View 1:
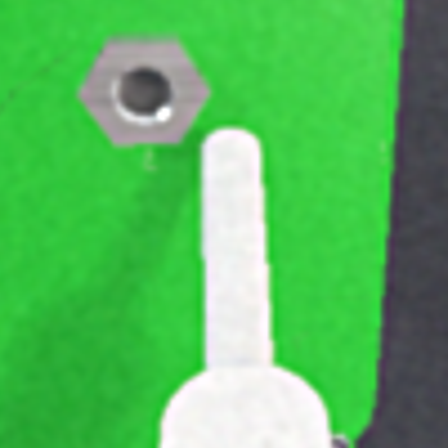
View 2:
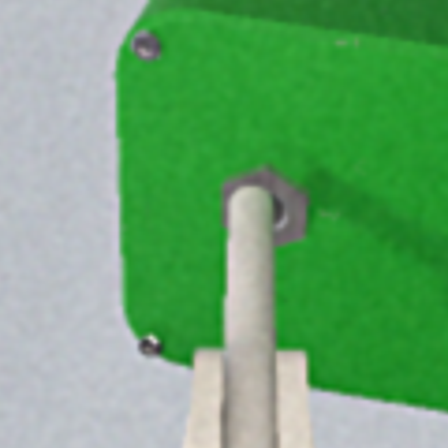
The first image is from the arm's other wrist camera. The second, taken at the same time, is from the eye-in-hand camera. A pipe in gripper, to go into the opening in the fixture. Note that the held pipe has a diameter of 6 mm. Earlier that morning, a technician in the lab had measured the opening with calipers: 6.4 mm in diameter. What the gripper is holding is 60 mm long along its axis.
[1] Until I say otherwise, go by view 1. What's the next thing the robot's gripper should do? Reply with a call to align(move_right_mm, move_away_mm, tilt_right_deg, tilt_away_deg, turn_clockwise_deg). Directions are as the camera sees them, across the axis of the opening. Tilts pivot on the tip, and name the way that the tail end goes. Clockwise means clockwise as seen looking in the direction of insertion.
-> align(-9.5, -0.1, 0, -12, 0)
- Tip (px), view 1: (230, 151)
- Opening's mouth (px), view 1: (144, 94)
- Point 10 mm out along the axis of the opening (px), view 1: (142, 139)
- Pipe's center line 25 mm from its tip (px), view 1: (237, 328)
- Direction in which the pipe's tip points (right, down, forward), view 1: [-0.02, -0.77, 0.64]
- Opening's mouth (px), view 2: (263, 211)
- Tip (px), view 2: (251, 204)
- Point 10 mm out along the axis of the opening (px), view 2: (250, 249)
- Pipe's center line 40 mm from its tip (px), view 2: (249, 407)
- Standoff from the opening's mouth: 12.5 mm
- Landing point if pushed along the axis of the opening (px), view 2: (269, 158)
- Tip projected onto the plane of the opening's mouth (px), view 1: (227, 94)
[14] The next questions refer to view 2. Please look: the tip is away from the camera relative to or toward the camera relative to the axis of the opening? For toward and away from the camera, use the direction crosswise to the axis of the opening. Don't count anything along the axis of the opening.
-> Toward
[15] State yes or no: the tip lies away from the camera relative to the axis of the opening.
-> No
